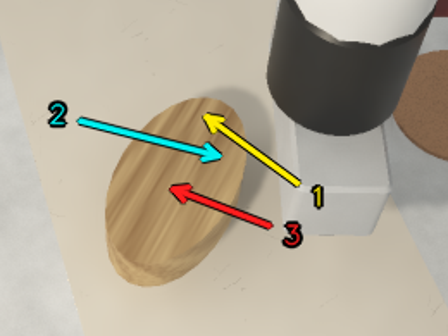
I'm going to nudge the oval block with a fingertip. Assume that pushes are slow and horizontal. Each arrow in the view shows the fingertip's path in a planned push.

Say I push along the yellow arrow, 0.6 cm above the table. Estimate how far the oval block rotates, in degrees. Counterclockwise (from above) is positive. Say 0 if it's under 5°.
32
